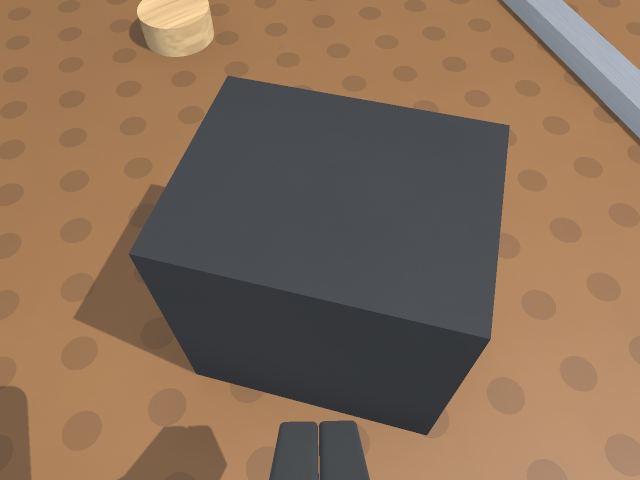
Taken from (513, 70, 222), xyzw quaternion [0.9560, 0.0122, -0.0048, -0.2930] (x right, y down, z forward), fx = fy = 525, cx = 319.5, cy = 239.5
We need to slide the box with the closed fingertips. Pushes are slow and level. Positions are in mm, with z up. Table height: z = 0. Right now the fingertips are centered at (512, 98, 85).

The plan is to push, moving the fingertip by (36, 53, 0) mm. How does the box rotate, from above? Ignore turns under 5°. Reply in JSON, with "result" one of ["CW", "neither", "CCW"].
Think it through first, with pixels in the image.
The push goes from (318, 453) to (442, 271).
In the image, it goes mostly up.
The center of mass is at (332, 265). Projected to the push's height, it's at (334, 207).
The push's line passes right of the center of mass.
Pushing up, right of the center of mass, turns it counterclockwise.
Answer: {"result": "CCW"}

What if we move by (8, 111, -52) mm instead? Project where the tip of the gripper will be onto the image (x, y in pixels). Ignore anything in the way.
(343, 218)

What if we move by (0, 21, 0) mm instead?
(320, 370)

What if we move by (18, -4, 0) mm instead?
(391, 472)

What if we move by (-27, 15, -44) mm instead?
(238, 434)

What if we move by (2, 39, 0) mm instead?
(330, 309)
